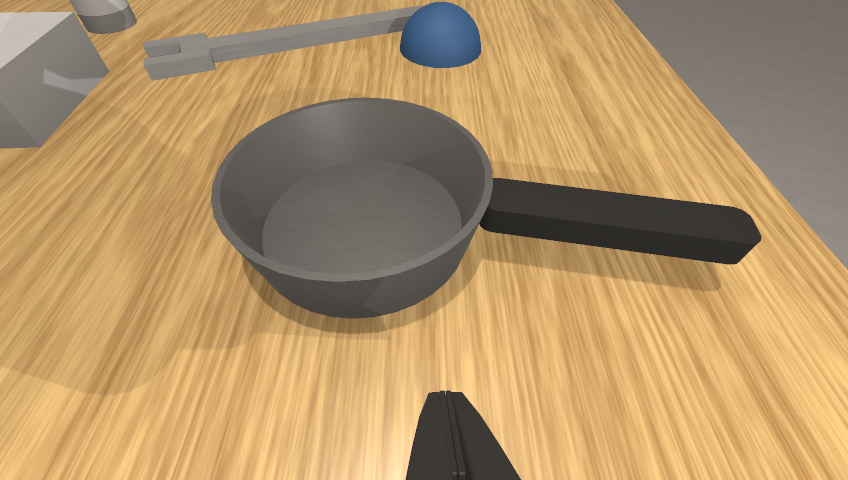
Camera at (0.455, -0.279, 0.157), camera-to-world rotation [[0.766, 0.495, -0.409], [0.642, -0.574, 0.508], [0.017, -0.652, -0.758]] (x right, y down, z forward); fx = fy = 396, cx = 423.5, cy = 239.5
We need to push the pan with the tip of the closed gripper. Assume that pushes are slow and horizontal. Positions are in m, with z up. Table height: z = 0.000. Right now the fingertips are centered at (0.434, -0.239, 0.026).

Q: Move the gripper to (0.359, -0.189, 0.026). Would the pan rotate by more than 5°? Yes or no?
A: No
